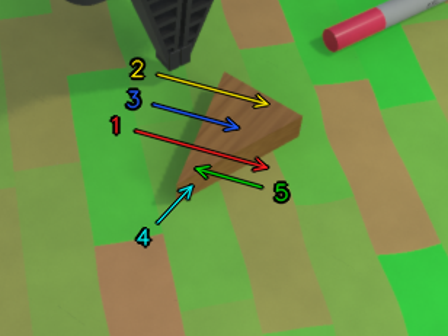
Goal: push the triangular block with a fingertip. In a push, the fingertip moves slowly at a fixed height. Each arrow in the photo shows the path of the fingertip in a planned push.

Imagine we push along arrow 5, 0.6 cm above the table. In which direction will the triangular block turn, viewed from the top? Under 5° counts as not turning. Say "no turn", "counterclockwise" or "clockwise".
clockwise
